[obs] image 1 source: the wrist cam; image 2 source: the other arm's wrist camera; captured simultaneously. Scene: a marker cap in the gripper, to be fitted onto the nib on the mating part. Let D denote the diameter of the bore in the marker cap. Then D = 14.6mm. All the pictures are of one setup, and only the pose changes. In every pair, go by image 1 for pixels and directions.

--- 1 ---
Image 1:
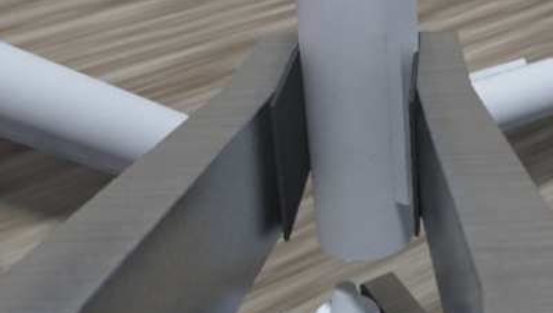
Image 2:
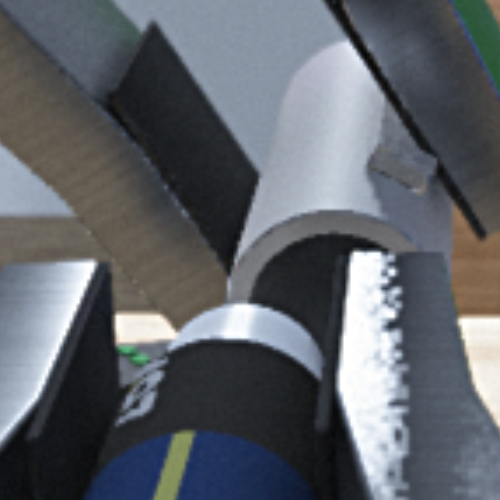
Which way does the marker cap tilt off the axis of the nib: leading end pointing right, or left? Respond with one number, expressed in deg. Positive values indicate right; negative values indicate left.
0

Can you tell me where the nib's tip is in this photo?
(345, 287)

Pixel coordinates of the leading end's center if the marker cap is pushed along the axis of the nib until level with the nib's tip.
(369, 272)

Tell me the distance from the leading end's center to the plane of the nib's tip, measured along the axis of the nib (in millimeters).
9.1

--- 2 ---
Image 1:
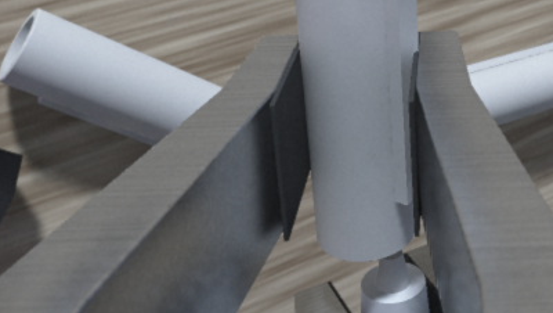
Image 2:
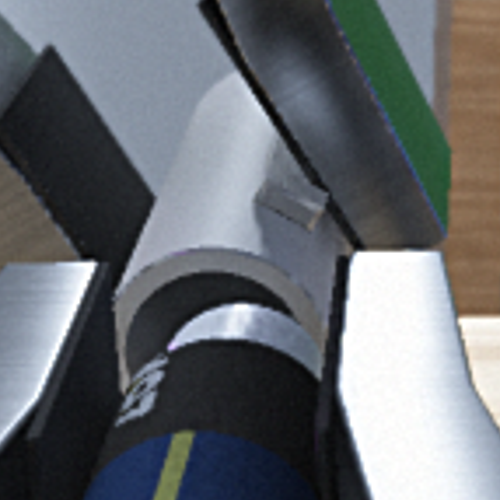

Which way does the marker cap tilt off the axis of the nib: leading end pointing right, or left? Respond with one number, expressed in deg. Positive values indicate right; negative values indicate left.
0

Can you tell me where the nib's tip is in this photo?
(391, 253)

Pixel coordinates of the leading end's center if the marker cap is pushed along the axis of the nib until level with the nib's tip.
(368, 251)

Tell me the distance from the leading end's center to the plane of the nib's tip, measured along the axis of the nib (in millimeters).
4.4

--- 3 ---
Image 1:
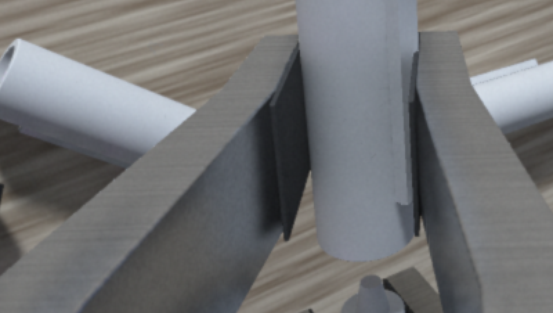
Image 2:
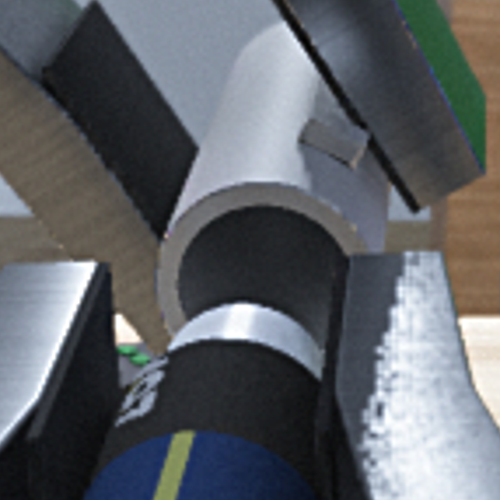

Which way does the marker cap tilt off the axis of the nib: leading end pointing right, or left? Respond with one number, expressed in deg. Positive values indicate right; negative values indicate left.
0

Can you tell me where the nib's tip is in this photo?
(370, 281)

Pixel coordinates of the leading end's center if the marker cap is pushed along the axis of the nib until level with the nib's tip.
(370, 282)

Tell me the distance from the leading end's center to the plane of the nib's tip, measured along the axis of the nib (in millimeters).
11.4

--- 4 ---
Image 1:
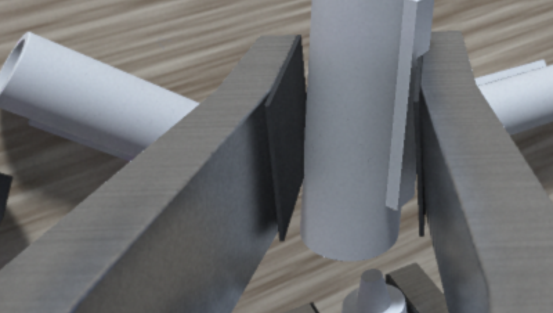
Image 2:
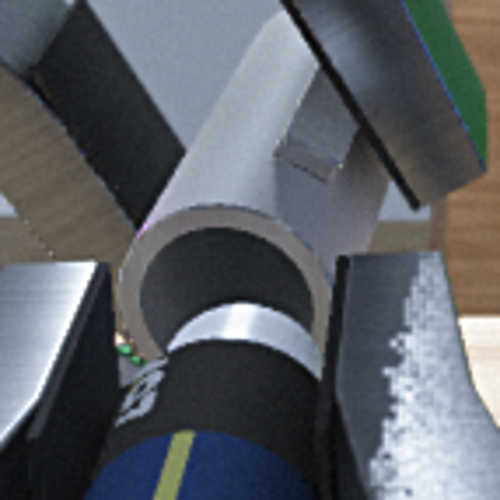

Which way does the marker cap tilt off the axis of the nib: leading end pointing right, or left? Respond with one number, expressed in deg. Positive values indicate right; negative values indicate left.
-7

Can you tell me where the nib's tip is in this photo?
(371, 275)

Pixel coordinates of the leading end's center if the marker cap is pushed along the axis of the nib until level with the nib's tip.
(353, 278)

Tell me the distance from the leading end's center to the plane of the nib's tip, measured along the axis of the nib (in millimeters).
10.5

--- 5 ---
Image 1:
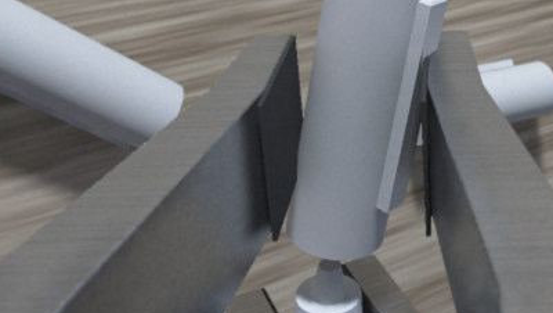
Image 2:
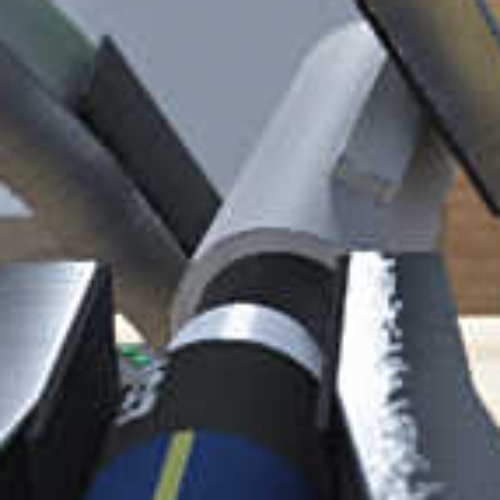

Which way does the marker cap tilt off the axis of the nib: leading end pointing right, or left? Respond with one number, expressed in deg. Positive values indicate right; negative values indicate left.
-7

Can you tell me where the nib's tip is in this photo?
(329, 264)

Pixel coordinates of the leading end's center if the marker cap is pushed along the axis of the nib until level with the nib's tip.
(334, 257)

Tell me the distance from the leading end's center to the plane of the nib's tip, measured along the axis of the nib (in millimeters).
5.9

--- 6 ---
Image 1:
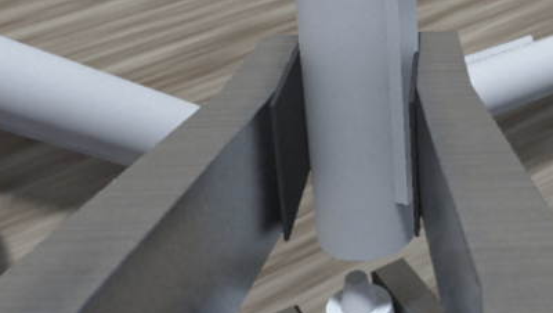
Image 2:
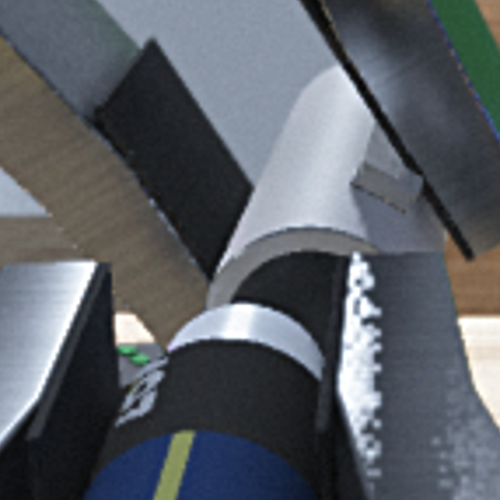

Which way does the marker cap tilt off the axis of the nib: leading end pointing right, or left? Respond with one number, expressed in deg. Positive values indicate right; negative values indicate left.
-2

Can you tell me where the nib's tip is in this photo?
(355, 277)

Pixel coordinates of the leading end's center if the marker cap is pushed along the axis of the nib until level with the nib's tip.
(370, 262)

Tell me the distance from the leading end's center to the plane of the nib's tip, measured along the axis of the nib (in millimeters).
7.1
